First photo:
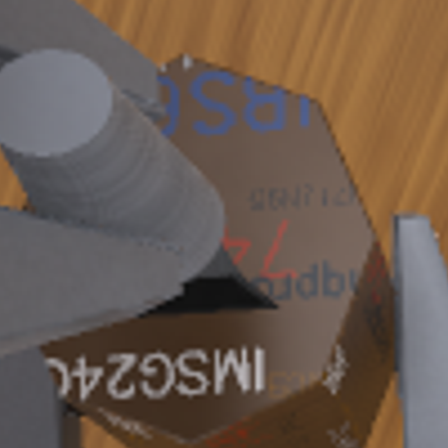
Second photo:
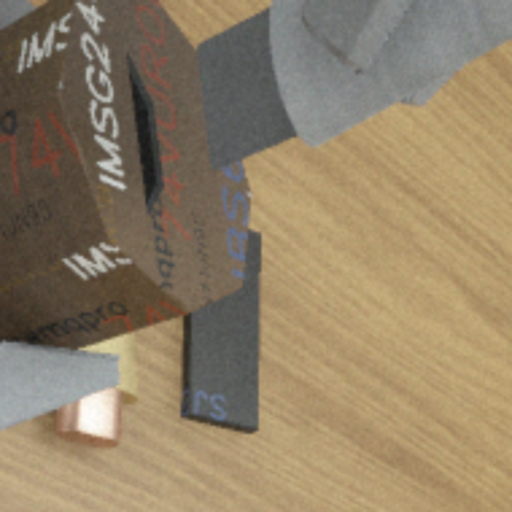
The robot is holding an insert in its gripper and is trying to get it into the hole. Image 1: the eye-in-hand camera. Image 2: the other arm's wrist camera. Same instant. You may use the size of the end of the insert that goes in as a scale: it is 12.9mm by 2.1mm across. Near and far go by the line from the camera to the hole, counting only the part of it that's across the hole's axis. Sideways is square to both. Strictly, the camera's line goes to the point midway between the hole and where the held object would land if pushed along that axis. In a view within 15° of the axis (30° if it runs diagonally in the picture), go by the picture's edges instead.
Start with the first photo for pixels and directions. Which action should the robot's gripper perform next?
It's lined up and straight, so guide it straight in.
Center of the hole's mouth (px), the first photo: [188, 292]
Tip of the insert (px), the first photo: [169, 266]
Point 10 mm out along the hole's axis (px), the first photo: [163, 259]
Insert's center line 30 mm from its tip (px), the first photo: [71, 135]
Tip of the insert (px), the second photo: [209, 112]
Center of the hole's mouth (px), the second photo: [148, 139]
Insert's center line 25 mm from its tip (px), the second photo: [438, 5]
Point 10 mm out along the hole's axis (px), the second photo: [224, 104]
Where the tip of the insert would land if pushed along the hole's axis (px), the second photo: [148, 141]
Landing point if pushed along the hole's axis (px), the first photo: [189, 292]
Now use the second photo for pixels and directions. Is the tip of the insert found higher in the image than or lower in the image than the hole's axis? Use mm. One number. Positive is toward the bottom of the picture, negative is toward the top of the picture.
0.1
